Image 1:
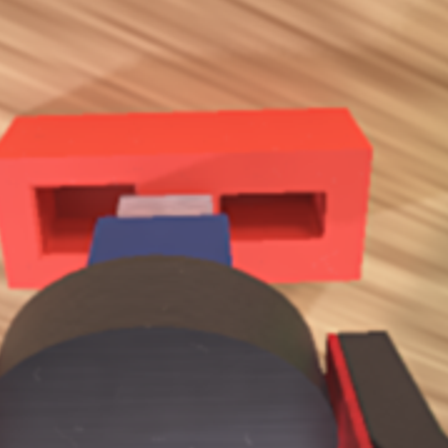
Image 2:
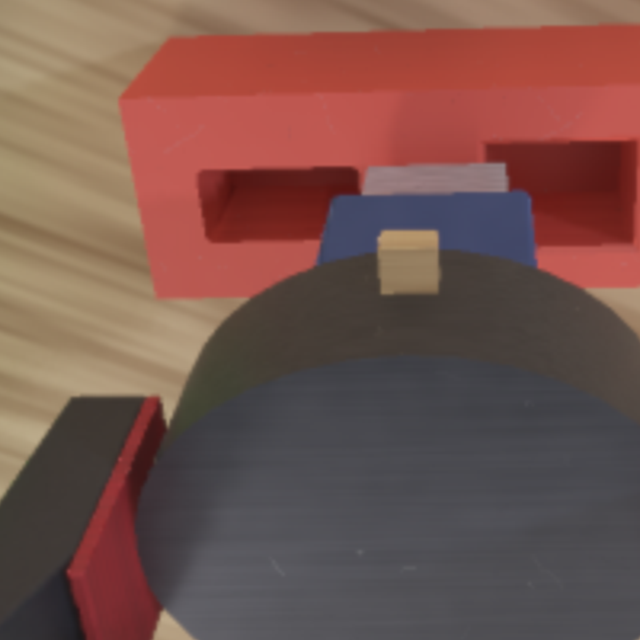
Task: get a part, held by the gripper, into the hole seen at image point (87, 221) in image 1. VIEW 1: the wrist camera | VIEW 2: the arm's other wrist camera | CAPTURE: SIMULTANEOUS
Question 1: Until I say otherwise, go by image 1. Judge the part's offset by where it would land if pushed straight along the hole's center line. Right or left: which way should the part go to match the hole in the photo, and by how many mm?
Left, 19.7 mm
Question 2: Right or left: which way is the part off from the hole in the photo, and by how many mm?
Right, 19.7 mm
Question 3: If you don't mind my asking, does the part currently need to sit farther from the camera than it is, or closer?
farther
